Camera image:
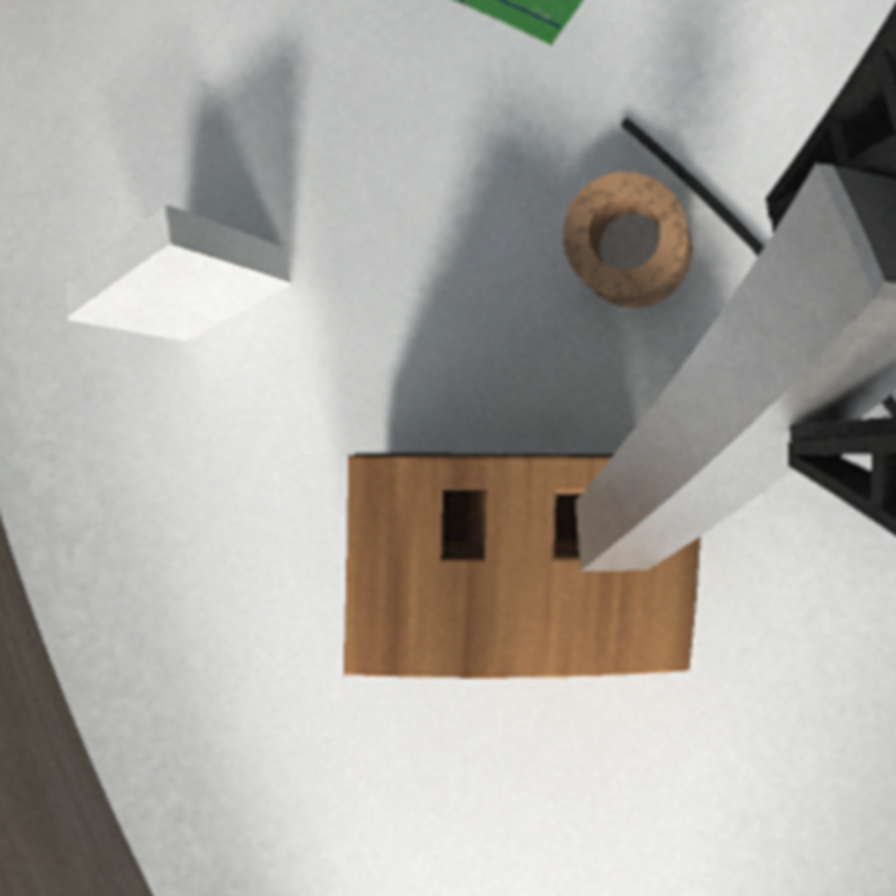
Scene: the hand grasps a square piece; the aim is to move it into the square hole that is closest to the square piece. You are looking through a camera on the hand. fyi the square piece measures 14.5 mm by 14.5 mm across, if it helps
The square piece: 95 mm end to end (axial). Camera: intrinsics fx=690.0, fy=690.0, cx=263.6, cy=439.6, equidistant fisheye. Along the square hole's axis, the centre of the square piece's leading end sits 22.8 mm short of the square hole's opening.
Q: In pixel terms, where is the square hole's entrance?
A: (586, 525)

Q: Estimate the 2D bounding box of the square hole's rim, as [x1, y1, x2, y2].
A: [554, 492, 616, 557]

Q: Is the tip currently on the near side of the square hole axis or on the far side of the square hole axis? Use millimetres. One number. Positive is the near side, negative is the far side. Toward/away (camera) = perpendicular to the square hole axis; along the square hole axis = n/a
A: 1

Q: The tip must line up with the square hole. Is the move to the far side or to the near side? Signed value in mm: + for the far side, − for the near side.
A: 1

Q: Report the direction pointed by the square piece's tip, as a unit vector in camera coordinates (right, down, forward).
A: [0.15, 0.39, 0.91]

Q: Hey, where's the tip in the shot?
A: (610, 536)

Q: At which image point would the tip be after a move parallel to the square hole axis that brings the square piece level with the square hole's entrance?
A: (582, 526)

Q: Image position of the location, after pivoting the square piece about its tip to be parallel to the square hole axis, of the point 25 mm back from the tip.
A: (653, 551)

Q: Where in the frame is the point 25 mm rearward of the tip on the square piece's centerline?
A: (656, 496)

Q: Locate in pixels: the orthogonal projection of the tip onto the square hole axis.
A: (614, 534)

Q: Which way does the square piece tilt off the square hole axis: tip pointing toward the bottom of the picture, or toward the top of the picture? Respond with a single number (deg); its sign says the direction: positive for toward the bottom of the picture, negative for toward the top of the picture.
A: 21

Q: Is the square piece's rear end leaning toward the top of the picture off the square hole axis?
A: Yes
